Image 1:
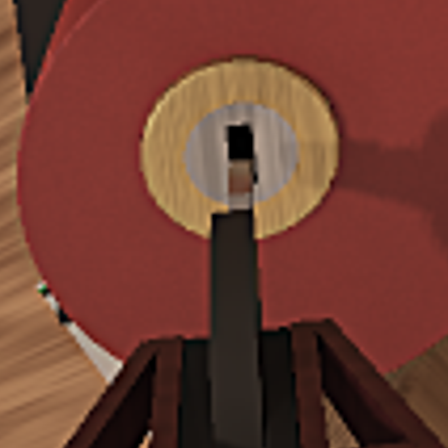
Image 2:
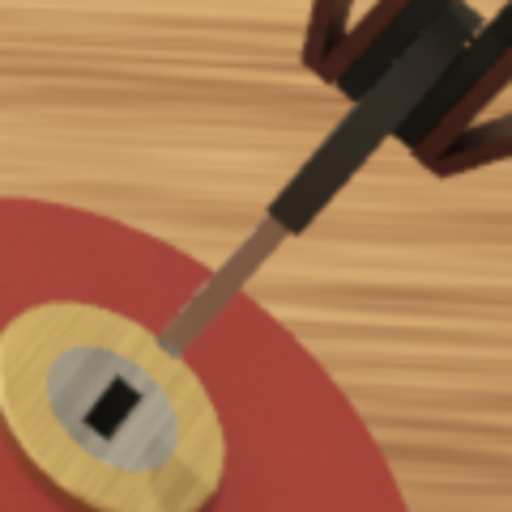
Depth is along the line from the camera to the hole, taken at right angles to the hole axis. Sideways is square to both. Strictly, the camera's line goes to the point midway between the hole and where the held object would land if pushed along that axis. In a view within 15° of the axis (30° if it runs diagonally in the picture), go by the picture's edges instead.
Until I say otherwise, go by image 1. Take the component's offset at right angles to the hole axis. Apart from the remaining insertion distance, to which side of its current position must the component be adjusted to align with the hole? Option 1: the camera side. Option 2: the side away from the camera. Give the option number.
2
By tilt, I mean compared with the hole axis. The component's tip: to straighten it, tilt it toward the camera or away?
Toward, by 3°.
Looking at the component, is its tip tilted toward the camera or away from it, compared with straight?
away
